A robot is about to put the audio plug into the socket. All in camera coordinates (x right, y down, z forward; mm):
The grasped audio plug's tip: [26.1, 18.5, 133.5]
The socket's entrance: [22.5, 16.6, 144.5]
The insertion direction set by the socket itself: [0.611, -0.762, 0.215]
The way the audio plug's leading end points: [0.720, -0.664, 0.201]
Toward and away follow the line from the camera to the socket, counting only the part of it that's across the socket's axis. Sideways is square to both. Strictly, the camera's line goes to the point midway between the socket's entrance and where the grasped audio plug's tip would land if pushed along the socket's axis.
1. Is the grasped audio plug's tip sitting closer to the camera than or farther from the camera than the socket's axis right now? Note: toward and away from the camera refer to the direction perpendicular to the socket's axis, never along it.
Closer

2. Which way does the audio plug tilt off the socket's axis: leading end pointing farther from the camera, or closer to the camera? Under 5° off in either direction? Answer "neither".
neither

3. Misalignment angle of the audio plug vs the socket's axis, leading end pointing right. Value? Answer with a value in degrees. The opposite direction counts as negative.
8

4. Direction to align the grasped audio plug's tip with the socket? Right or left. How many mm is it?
6 mm left
